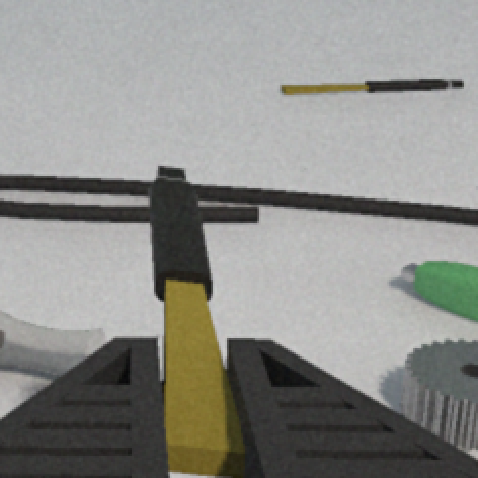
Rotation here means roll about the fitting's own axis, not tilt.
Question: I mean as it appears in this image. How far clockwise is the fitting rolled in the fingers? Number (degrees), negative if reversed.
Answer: 7
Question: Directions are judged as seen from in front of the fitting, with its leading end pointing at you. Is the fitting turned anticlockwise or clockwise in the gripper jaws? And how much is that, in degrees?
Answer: 7° anticlockwise
